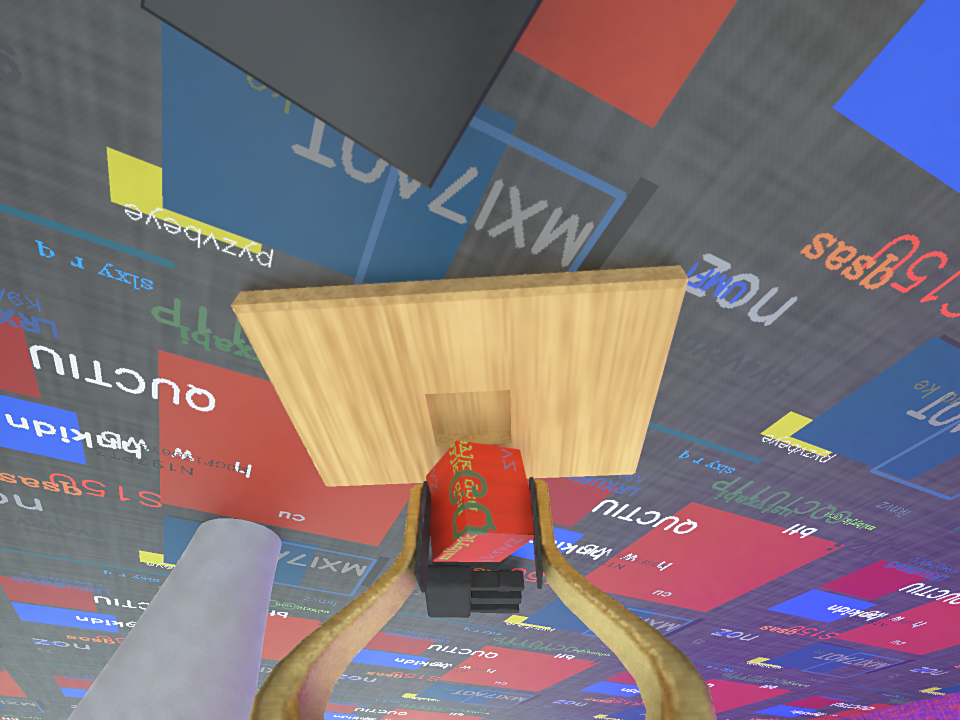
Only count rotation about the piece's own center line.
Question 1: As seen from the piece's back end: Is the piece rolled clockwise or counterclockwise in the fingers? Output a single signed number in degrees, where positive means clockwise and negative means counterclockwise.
32
